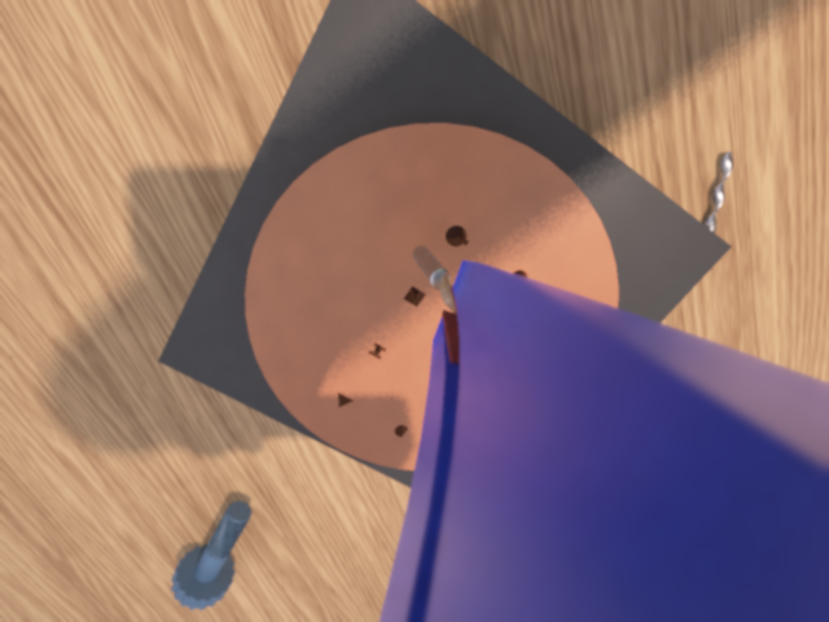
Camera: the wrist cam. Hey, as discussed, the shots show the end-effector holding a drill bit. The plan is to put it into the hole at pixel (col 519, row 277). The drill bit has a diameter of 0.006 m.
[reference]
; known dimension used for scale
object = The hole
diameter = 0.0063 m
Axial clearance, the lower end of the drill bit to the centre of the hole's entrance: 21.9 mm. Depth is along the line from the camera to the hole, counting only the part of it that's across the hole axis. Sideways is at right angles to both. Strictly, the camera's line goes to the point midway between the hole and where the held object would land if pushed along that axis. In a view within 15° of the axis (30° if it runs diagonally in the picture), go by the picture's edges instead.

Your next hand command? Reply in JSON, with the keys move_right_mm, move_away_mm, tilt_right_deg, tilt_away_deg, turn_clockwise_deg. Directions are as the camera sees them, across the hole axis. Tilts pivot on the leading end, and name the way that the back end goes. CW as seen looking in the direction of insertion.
{"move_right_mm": 28.3, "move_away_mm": 32.6, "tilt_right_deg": -9, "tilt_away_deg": -6, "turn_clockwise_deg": 0}
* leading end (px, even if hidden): (420, 253)
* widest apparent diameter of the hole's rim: 16 px
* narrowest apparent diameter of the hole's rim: 14 px
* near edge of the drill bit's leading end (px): (417, 248)
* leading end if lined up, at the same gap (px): (533, 295)
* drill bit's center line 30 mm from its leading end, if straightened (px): (422, 279)
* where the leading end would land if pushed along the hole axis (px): (419, 240)
